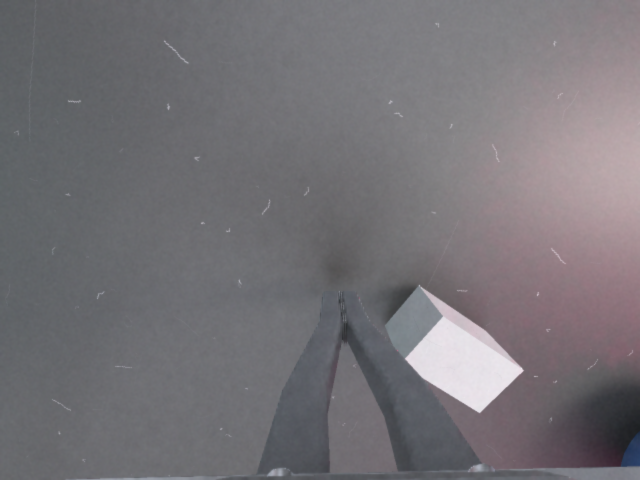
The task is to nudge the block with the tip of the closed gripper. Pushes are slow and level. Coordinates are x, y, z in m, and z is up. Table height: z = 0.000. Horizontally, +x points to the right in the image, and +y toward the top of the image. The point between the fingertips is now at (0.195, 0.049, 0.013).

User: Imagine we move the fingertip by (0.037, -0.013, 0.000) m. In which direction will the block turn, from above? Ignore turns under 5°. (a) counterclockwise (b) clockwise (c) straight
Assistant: c
